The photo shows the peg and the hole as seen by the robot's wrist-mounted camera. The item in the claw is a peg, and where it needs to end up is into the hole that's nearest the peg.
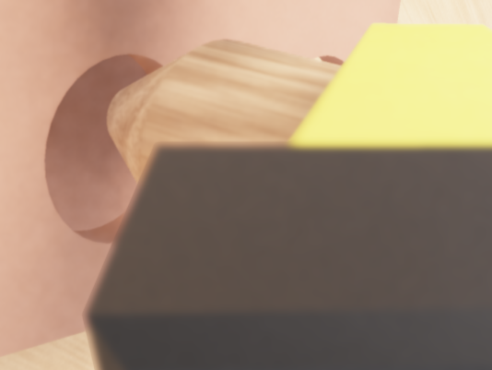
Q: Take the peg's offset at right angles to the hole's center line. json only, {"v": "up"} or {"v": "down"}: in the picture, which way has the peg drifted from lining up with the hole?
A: {"v": "up"}

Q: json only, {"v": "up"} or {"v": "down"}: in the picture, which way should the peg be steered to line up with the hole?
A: {"v": "down"}

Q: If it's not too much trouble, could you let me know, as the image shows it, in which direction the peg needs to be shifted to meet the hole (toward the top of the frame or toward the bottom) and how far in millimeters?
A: Toward the bottom of the frame, 5.3 mm

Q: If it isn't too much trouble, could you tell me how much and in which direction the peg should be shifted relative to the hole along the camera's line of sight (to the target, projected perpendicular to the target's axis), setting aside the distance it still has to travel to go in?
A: 2.4 mm away from the camera

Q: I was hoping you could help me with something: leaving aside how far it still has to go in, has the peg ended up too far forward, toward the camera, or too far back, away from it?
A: forward

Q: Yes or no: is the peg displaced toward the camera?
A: Yes
